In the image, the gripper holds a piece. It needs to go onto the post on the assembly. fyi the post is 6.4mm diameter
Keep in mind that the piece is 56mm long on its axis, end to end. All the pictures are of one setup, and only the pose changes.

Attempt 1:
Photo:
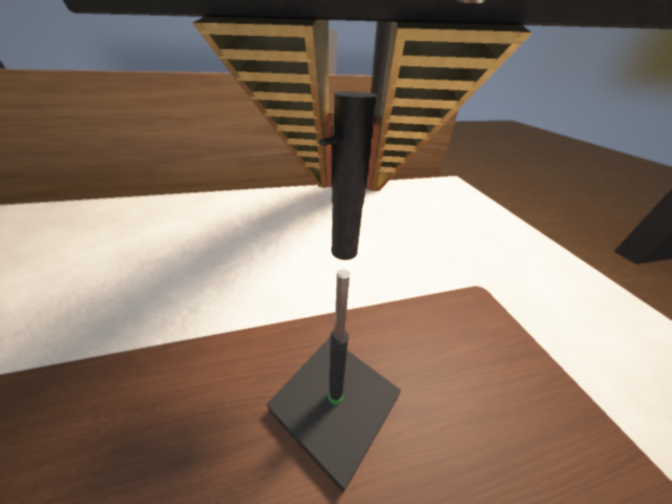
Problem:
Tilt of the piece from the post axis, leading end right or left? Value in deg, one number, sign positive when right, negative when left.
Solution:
-0.4
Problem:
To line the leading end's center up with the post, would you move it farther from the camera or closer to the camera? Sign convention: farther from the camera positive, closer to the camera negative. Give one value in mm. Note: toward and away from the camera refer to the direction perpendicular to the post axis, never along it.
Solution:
0.0
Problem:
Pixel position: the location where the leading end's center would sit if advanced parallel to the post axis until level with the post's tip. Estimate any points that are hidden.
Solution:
(343, 273)
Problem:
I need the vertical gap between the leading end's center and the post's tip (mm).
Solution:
12.1 mm

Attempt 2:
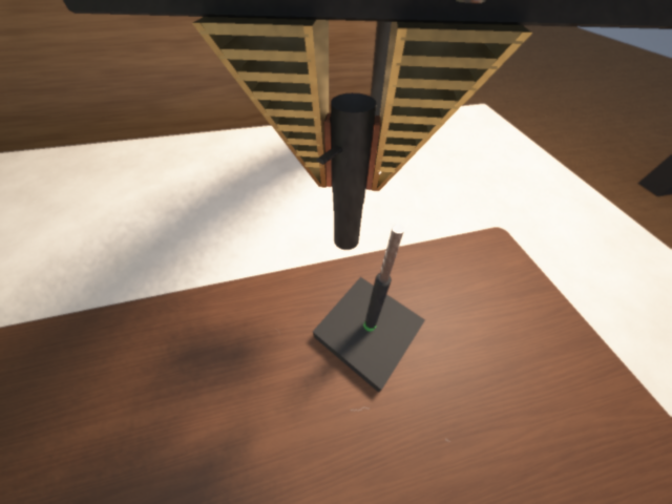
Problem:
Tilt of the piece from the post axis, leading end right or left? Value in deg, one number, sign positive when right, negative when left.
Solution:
0.0
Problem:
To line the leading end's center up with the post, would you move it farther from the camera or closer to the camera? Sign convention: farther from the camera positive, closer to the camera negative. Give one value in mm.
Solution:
20.0
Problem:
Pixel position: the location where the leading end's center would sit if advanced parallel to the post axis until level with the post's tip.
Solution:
(345, 251)
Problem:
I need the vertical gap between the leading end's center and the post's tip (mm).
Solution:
7.8 mm

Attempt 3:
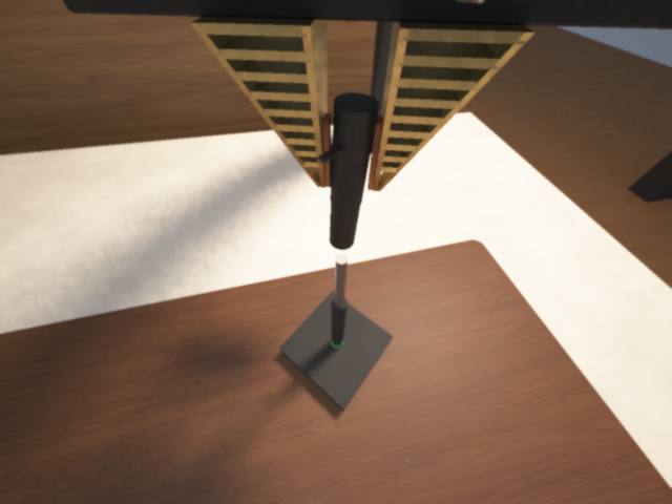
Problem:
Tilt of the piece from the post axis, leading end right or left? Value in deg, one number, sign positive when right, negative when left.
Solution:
-2.1
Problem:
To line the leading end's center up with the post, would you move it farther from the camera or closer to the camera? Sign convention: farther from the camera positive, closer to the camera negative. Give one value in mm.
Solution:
1.8
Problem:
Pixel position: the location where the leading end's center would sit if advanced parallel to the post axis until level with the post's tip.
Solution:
(340, 261)
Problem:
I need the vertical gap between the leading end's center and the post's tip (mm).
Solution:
16.1 mm
